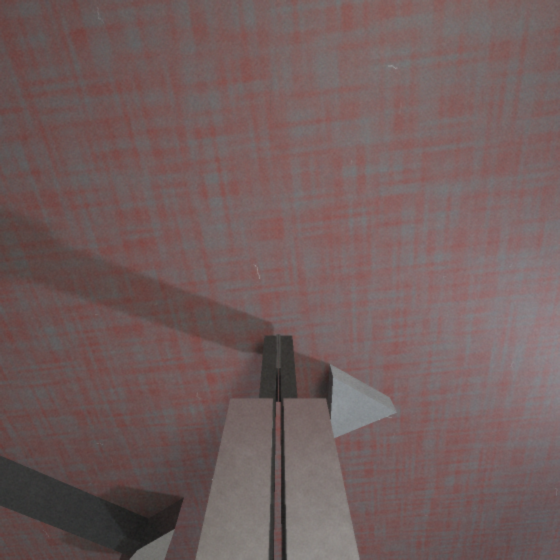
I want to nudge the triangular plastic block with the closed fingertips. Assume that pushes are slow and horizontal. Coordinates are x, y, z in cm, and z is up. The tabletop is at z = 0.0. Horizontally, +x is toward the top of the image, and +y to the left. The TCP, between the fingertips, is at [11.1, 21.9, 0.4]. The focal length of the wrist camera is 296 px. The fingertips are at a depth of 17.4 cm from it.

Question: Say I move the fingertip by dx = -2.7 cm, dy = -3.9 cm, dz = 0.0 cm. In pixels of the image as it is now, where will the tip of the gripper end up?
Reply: [341, 387]

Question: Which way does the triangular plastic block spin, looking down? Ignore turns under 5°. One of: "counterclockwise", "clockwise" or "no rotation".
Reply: clockwise
